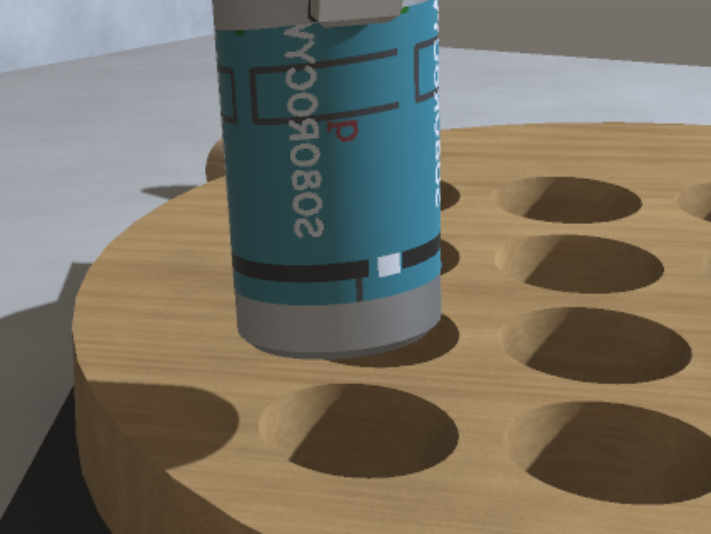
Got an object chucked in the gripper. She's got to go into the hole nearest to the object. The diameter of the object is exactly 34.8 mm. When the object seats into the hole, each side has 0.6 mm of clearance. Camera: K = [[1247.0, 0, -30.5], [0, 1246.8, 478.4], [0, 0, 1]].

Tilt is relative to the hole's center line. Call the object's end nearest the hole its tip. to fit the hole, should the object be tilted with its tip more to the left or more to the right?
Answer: left
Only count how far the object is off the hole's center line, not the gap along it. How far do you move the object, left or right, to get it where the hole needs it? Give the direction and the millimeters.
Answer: 5 mm right
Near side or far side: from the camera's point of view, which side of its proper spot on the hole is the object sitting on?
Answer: Near side
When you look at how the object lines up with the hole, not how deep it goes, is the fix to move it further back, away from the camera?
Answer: Yes
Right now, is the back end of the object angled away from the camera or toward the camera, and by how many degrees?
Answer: Away from the camera, 7 degrees
